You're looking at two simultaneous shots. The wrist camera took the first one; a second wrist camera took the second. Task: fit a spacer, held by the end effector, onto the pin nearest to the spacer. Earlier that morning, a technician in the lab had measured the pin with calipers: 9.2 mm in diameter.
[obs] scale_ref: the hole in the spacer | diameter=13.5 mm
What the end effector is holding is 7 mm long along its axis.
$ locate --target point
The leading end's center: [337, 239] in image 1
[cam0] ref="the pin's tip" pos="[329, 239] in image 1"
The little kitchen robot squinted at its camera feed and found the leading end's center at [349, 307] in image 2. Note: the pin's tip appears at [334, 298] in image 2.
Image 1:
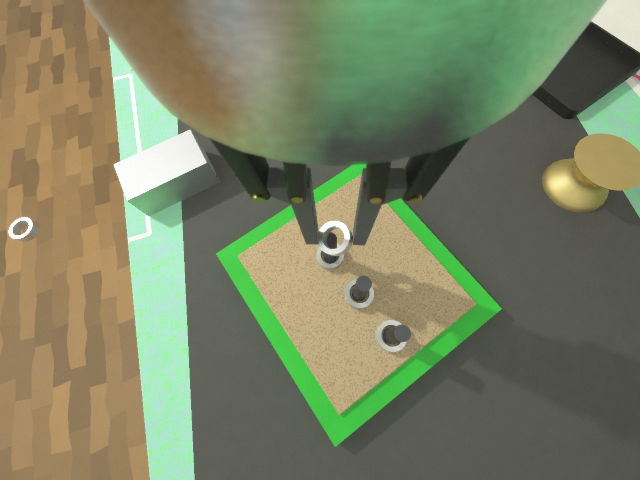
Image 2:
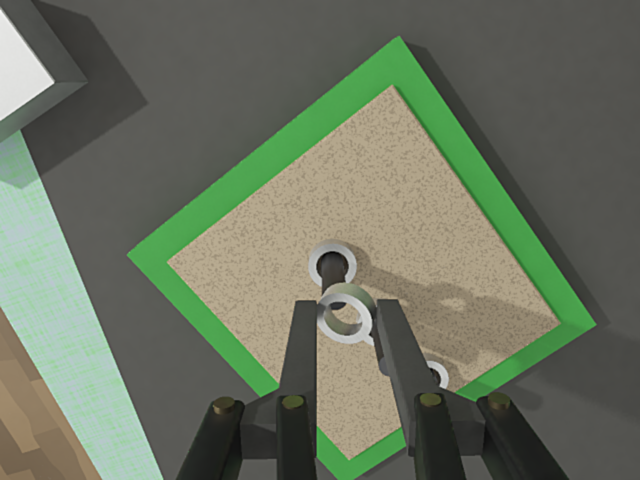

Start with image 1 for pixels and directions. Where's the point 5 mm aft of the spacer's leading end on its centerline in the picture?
[334, 238]
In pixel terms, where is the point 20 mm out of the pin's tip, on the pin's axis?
[328, 226]
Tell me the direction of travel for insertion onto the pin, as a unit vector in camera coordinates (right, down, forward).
[0.04, 0.34, 0.94]
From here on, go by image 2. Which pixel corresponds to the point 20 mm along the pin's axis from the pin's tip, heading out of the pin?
[336, 324]
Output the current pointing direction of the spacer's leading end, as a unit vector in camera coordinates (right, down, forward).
[0.32, -0.42, 0.85]
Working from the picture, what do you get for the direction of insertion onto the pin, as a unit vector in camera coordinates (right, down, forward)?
[-0.01, -0.30, 0.96]
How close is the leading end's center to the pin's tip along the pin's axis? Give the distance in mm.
3.6 mm
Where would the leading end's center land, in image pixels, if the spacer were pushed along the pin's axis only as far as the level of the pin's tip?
[348, 303]
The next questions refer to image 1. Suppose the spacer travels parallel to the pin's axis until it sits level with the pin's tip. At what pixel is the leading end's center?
[337, 241]
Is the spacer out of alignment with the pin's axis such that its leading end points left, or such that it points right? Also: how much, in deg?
right, 20 degrees
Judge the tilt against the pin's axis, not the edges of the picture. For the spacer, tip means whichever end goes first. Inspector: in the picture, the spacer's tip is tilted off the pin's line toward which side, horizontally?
Right
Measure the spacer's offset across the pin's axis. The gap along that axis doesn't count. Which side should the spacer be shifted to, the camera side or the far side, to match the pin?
The far side, 1.9 mm.
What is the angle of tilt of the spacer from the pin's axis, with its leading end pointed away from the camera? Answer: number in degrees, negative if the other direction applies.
8
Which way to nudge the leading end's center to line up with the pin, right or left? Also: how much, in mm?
left, 4.7 mm
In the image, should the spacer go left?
Yes
